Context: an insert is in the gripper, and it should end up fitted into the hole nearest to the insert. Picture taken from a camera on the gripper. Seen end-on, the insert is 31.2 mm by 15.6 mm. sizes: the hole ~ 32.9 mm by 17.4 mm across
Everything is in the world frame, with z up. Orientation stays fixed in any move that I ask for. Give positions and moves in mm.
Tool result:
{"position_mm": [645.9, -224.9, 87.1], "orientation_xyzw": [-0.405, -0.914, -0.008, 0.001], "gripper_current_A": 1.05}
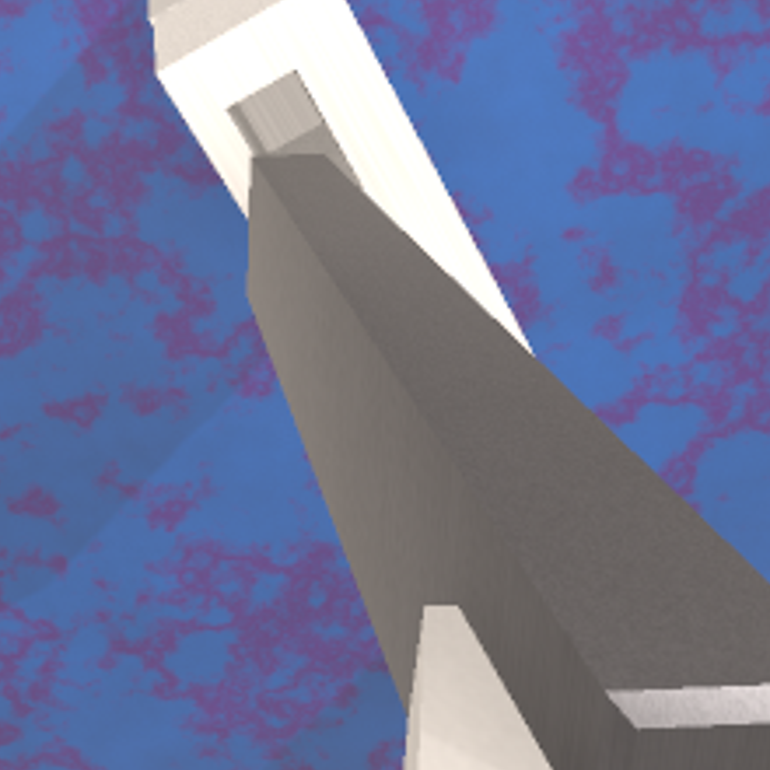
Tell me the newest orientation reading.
[-0.405, -0.914, -0.008, 0.001]

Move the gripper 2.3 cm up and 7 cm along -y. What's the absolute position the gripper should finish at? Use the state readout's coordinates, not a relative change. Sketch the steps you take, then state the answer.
Now at [645.9, -224.9, 87.1]
Move by [0.0, -70.0, 23.0]
x: 645.9 + 0.0 = 645.9
y: -224.9 - 70.0 = -294.9
z: 87.1 + 23.0 = 110.1
Answer: [645.9, -294.9, 110.1]
